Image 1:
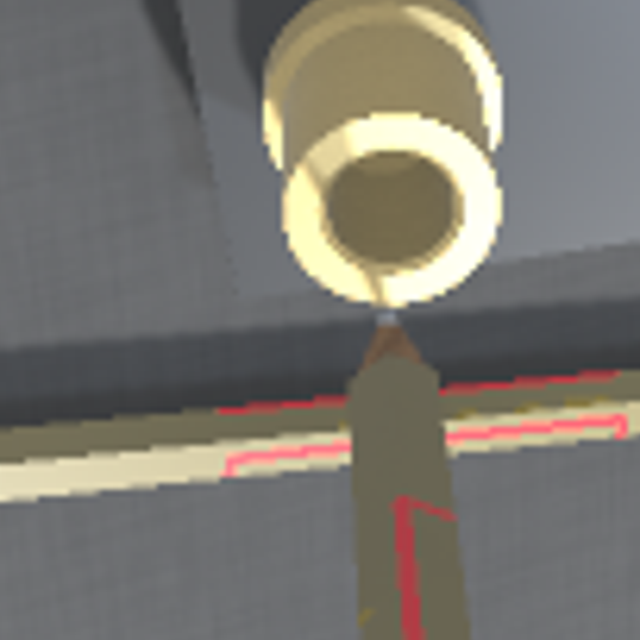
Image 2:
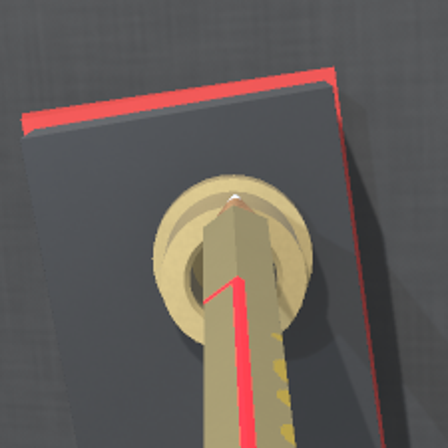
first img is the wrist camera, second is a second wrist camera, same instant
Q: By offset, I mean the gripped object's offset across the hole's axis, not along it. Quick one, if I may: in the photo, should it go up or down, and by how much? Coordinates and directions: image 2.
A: Down, 12.0 mm
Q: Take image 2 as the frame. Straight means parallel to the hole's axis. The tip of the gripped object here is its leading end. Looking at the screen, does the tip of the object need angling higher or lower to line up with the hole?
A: Lower
